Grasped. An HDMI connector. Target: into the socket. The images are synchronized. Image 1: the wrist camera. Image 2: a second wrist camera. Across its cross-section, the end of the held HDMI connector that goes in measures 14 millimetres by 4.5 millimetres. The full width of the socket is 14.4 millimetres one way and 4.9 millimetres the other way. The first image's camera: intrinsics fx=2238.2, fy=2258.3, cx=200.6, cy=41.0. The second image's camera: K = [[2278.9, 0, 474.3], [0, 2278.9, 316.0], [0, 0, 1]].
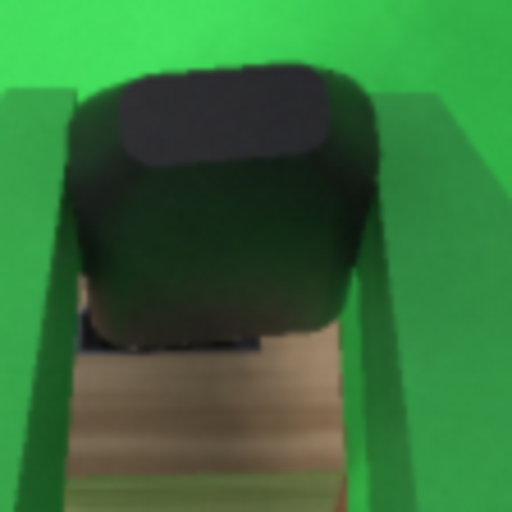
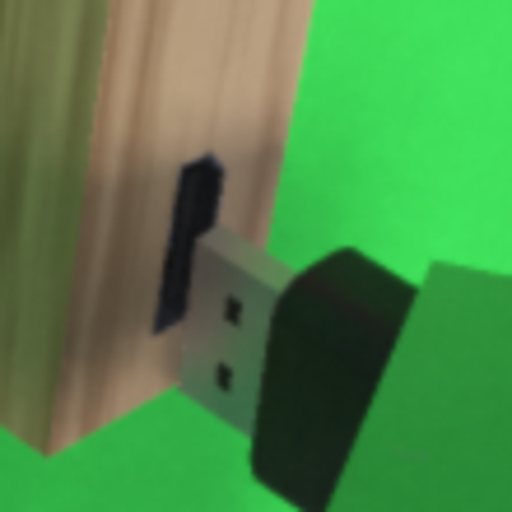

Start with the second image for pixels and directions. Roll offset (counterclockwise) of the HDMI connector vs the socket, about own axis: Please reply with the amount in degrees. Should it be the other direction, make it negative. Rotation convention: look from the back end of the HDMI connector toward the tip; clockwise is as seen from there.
4.1
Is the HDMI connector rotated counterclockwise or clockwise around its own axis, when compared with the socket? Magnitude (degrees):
counterclockwise, 4.1°
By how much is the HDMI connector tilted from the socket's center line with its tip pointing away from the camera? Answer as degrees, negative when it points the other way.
0.3
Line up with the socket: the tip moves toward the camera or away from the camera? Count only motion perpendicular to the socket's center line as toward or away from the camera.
toward
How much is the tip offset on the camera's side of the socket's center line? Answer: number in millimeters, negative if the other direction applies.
-2
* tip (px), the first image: (215, 315)
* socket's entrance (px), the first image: (168, 320)
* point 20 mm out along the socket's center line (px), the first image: (164, 245)
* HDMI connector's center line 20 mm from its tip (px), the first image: (218, 241)
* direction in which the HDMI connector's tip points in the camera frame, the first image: [-0.01, 0.37, 0.93]
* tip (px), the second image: (205, 302)
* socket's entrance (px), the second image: (190, 241)
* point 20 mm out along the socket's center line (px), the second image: (407, 376)
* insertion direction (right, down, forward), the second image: [-0.79, -0.48, 0.38]
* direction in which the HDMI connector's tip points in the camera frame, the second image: [-0.78, -0.48, 0.39]
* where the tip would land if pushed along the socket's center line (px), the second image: (179, 286)
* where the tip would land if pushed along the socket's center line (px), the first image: (215, 323)
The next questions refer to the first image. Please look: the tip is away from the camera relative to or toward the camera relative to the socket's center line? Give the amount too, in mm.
0 mm
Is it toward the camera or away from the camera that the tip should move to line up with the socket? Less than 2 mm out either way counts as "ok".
ok
